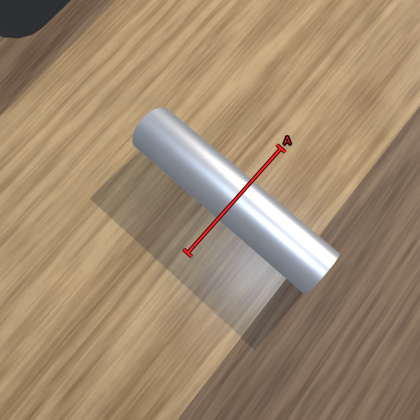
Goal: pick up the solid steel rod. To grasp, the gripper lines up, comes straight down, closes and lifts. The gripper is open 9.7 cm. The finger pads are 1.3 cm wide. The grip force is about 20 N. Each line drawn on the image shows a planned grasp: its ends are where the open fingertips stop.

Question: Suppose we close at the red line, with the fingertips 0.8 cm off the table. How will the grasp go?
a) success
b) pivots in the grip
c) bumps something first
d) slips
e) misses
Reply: a
